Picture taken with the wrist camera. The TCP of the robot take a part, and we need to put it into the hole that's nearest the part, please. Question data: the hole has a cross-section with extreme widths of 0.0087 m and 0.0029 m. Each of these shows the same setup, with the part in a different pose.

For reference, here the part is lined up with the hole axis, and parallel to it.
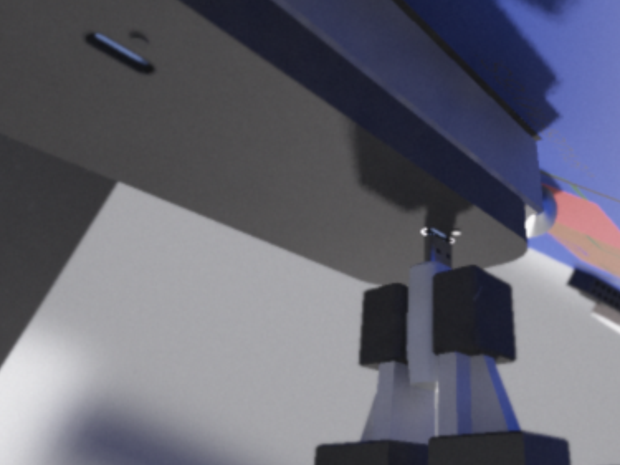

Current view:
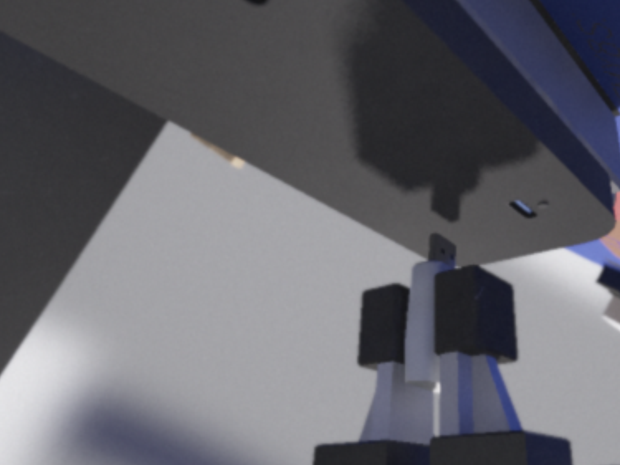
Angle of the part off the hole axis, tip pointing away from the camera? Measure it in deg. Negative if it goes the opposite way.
0
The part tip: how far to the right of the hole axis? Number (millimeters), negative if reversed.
-16.2
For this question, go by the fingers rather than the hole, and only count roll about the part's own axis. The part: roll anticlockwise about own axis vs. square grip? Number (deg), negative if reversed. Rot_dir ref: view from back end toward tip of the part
-2
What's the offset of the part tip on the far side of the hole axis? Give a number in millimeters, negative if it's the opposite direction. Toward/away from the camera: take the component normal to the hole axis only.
+8.3
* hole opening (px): [523, 209]
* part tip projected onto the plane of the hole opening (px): [443, 227]

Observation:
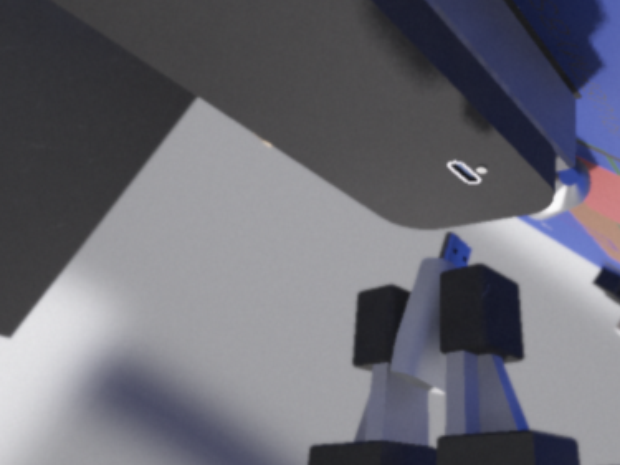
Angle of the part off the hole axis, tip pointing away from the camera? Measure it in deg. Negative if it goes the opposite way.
0
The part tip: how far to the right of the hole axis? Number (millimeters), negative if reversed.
+0.7
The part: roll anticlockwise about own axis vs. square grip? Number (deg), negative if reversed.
-1
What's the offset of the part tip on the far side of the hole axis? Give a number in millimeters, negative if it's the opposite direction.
+7.2
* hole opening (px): [464, 172]
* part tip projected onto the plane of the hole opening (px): [465, 189]

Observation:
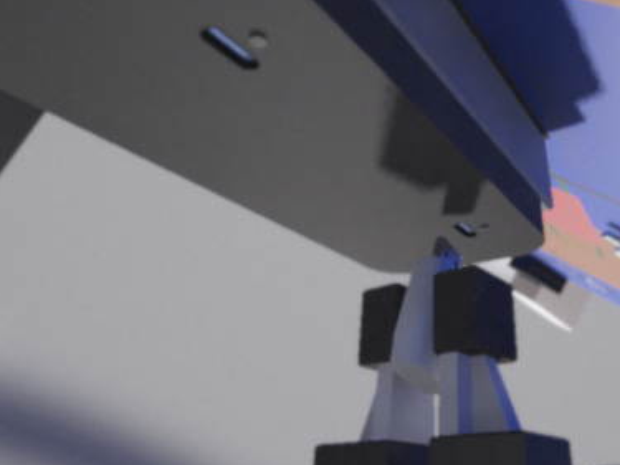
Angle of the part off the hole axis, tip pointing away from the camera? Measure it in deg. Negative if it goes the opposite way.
+17
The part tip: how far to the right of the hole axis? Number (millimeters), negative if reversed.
-3.6
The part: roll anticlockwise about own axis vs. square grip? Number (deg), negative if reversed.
0
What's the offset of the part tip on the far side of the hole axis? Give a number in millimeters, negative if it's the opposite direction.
-1.3
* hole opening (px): [465, 230]
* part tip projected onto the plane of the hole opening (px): [448, 229]

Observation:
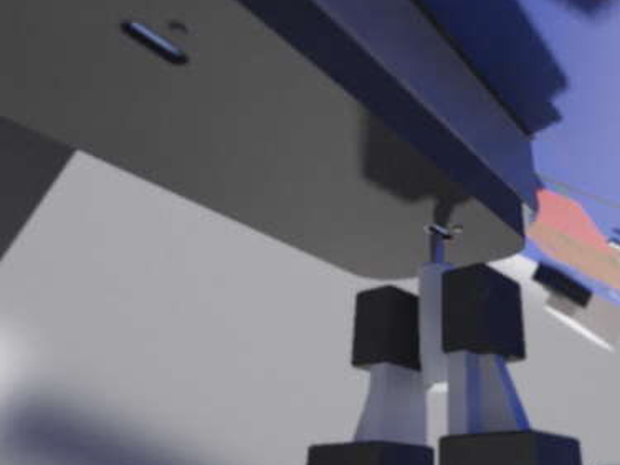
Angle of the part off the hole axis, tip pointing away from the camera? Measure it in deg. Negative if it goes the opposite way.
-2
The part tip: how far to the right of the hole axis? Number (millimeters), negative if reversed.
-0.8
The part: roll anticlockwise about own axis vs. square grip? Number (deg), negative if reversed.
-31
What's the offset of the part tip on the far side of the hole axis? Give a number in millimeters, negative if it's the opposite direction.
-1.6
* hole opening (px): [440, 232]
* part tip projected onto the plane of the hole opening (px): [436, 229]
